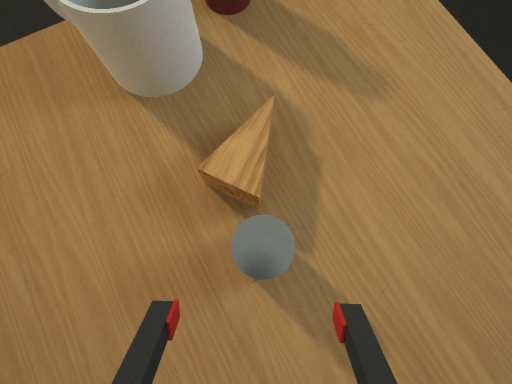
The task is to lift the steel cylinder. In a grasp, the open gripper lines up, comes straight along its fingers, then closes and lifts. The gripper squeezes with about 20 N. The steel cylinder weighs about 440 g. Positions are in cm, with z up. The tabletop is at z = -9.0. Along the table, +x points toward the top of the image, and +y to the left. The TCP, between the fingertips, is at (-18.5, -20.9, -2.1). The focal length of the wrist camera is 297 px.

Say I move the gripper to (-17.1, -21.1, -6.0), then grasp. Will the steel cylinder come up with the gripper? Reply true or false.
false

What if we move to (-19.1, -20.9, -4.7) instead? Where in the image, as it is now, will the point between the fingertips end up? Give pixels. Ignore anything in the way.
(256, 315)

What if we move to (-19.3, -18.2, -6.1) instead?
(213, 315)

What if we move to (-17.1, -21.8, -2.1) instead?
(275, 279)

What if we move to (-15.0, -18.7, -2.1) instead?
(213, 235)
